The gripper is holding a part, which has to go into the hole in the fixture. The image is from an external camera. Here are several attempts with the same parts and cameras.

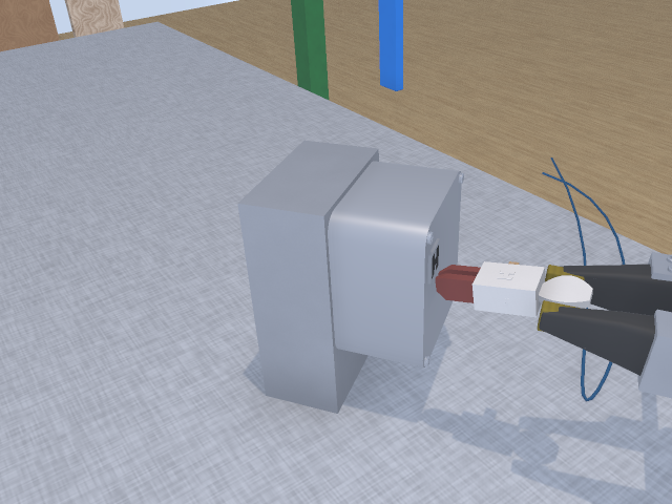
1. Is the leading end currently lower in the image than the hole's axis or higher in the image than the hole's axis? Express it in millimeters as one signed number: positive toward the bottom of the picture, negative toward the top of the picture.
9.1

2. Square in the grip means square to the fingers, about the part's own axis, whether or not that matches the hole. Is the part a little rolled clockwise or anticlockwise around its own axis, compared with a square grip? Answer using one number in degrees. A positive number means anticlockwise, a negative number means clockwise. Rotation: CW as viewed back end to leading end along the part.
-1

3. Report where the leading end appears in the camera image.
[438, 281]

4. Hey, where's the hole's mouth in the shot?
[435, 261]

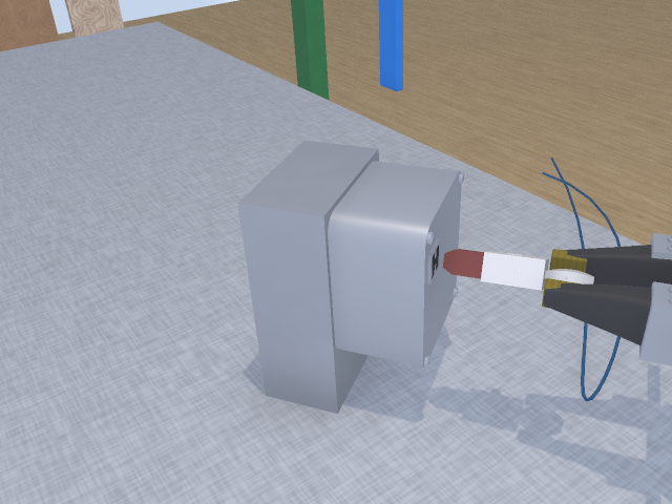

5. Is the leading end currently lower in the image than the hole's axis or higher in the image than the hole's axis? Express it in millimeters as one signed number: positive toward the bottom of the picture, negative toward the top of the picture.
-1.4

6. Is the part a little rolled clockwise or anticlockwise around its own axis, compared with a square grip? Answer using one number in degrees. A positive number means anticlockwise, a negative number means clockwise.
-30

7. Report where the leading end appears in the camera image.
[445, 260]

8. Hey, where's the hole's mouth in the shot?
[435, 261]

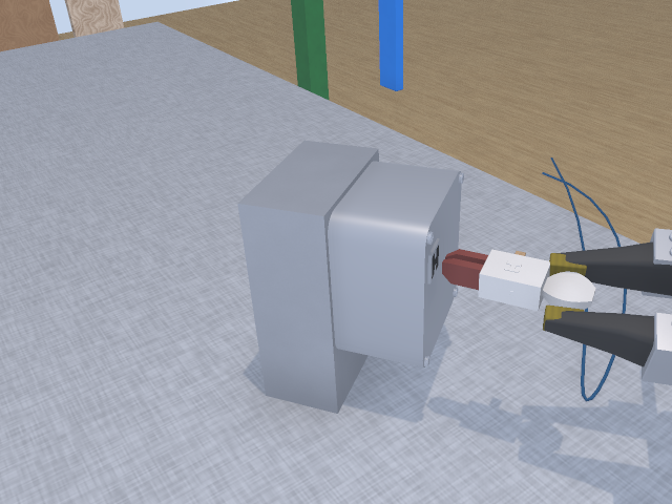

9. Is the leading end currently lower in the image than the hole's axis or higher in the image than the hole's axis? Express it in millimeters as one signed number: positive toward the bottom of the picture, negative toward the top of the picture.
0.5

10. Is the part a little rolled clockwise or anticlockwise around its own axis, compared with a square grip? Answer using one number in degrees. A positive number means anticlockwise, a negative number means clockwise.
-17

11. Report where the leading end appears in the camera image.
[444, 263]

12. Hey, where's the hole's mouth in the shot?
[435, 261]

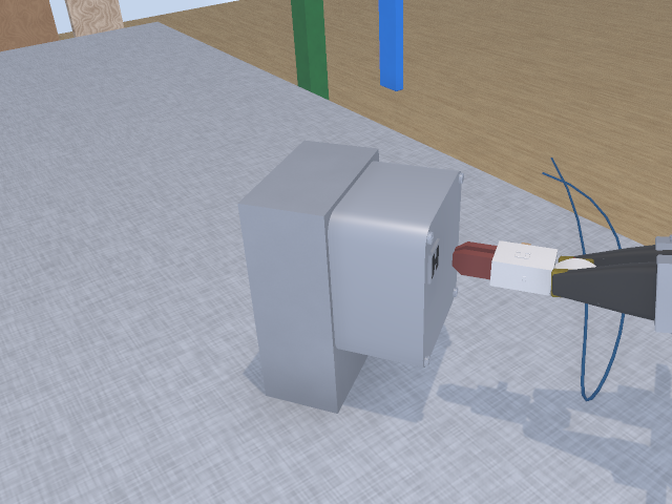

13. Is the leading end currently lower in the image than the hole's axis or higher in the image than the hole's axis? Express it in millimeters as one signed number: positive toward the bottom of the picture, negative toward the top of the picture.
-3.9

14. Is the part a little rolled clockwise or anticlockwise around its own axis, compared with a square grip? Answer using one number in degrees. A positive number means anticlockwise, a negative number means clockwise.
18

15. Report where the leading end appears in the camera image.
[453, 256]

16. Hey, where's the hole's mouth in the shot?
[435, 261]

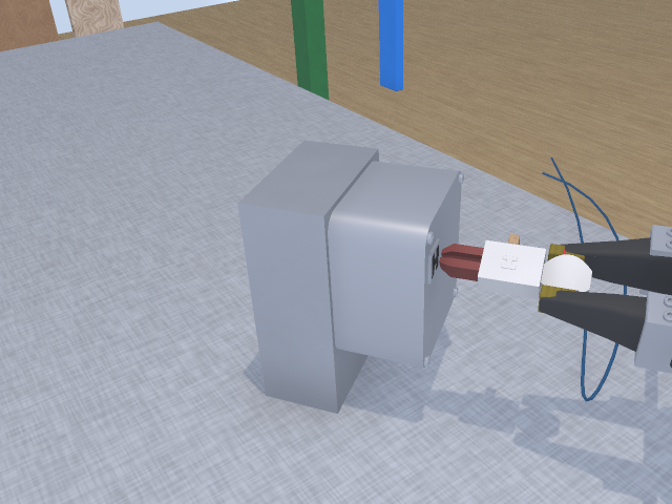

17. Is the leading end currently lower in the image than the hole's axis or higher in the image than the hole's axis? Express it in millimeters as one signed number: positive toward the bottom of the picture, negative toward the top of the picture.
-1.7

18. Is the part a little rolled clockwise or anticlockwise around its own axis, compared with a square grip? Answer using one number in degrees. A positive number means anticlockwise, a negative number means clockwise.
19

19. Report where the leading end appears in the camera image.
[441, 258]

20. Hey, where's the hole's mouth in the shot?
[435, 261]

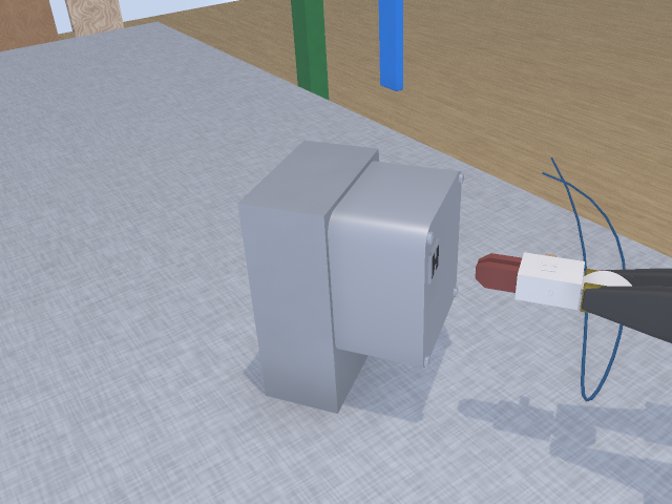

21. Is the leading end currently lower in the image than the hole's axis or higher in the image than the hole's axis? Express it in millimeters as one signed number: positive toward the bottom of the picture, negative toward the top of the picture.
0.2

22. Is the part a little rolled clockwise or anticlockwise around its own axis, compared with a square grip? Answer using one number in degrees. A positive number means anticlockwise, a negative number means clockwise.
19

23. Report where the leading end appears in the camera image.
[476, 268]

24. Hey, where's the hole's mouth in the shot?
[435, 261]

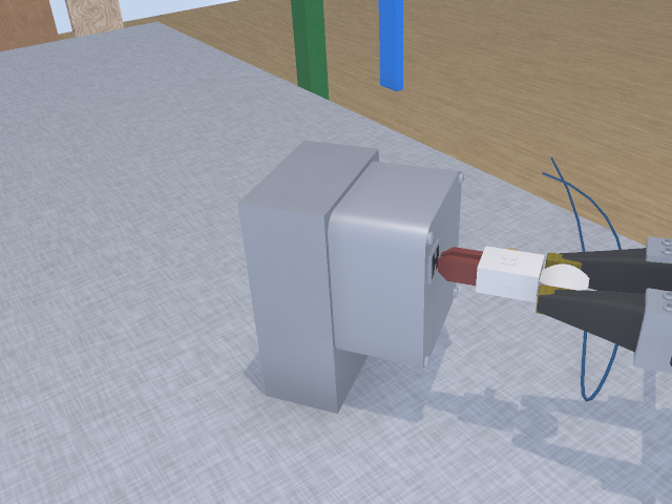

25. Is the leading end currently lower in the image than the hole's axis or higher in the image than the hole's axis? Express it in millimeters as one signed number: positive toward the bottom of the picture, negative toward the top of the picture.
0.0

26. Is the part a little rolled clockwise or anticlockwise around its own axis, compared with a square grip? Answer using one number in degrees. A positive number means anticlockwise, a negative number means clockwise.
0

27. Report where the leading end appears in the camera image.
[439, 262]

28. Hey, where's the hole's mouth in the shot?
[435, 261]
